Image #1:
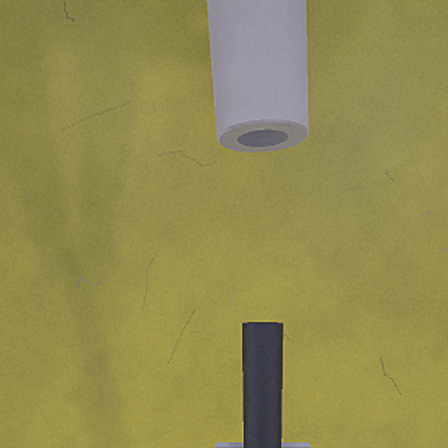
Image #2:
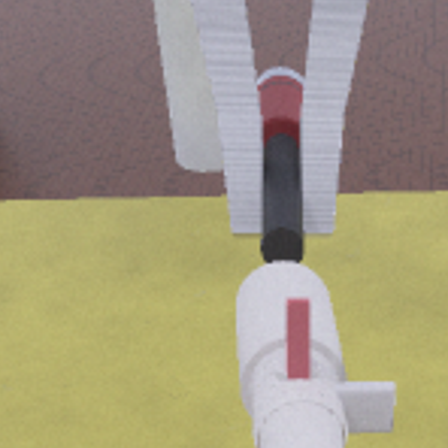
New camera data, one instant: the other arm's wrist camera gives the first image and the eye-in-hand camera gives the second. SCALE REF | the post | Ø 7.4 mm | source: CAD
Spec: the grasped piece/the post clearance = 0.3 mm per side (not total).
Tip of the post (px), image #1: (262, 322)
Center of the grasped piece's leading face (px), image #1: (262, 138)
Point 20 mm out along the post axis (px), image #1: (262, 192)
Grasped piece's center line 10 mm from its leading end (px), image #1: (259, 58)
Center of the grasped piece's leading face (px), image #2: (283, 307)
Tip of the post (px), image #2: (282, 249)
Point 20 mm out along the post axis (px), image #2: (283, 299)
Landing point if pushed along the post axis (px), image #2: (282, 239)
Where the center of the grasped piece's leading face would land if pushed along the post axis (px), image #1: (262, 322)
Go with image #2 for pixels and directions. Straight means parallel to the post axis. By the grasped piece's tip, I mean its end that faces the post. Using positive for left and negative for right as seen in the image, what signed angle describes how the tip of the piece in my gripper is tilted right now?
3°
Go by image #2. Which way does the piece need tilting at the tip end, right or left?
Right
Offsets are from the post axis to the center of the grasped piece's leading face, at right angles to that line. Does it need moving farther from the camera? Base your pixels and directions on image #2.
Yes.
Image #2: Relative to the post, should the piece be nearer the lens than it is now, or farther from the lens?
Farther
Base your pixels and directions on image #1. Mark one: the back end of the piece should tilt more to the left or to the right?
right
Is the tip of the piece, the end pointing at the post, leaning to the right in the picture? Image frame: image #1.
Yes
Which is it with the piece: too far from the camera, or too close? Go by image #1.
Too close to the camera, 2 mm.
